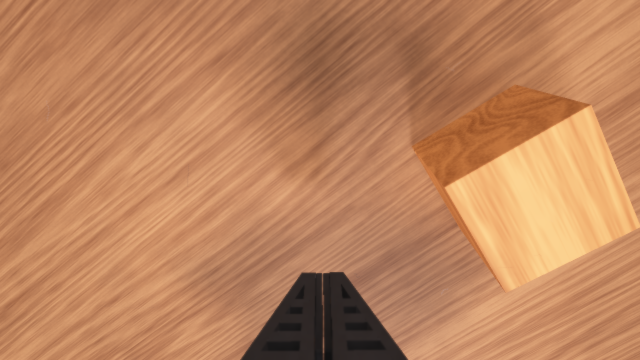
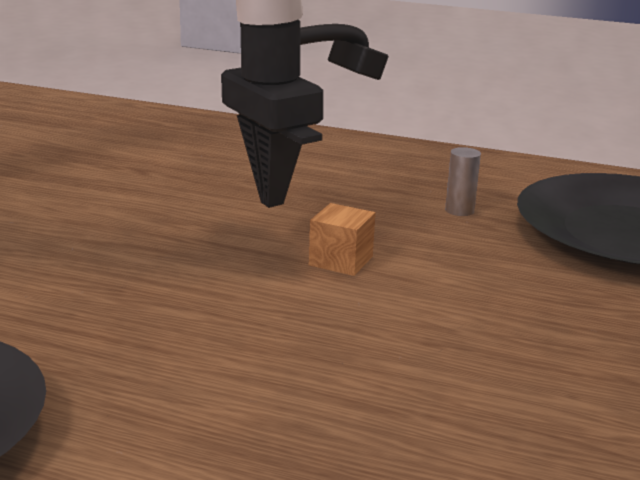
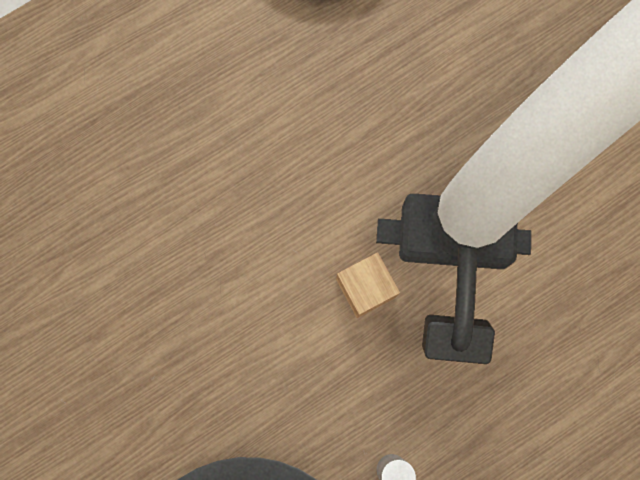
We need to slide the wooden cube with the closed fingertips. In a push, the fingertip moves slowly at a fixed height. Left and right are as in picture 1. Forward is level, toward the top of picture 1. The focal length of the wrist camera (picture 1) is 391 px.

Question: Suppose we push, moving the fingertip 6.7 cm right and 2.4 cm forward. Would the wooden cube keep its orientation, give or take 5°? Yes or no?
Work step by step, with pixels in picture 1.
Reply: The push goes from (322, 291) to (543, 224).
In picture 1, it goes mostly right.
The center of mass is at (510, 181). Projected to the push's height, it's at (534, 199).
The push's line passes below the center of mass.
Pushing right, below the center of mass, turns it counterclockwise.
Answer: No

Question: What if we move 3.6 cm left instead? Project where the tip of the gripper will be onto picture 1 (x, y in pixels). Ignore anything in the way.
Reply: (210, 291)

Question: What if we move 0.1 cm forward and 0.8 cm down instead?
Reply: (322, 273)
